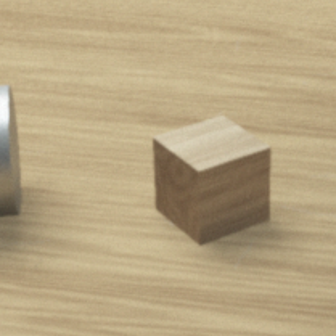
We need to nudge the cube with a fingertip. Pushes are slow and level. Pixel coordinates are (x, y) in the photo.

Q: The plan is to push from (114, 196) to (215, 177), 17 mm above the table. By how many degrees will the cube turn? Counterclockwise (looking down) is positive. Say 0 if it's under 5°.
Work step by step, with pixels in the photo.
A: In the photo, it goes mostly right.
The center of mass is at (211, 179). Projected to the push's height, it's at (211, 157).
The push's line passes below the center of mass.
Pushing right, below the center of mass, turns it counterclockwise.
Answer: 20
